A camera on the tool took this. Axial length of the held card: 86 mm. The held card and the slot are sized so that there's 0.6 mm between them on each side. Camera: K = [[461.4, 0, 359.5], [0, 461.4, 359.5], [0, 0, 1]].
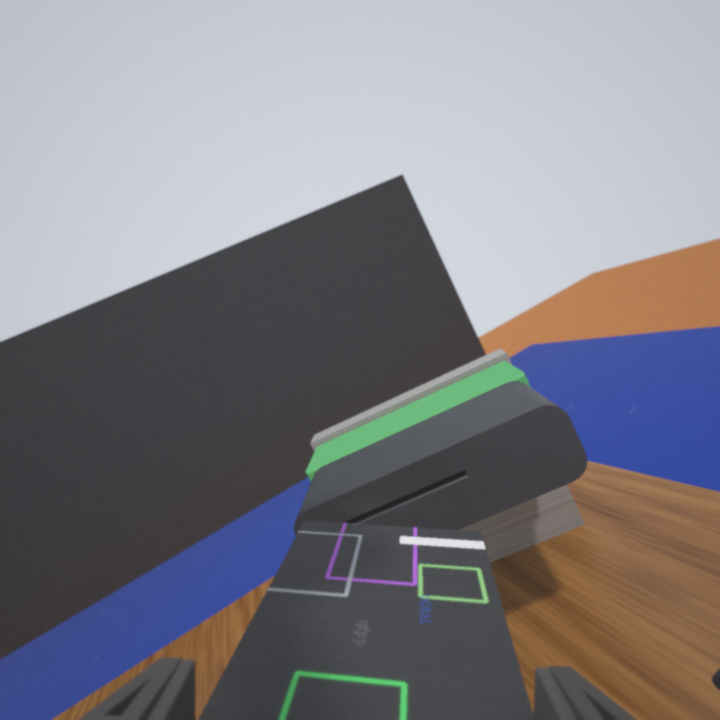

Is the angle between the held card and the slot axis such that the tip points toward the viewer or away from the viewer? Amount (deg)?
Away, 2°
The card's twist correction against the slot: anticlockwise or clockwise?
The twist correction is anticlockwise.
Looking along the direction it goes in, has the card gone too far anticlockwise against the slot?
No
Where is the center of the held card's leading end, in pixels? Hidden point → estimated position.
(390, 526)
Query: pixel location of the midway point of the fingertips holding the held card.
(363, 712)
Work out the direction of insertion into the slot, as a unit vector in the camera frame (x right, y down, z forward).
[0.06, -0.15, 0.99]
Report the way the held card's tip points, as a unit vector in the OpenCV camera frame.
[0.12, -0.11, 0.99]
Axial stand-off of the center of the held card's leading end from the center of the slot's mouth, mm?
14 mm
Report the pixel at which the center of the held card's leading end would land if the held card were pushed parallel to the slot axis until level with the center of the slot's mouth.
(390, 506)
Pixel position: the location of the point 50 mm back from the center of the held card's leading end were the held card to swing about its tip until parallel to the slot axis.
(391, 653)
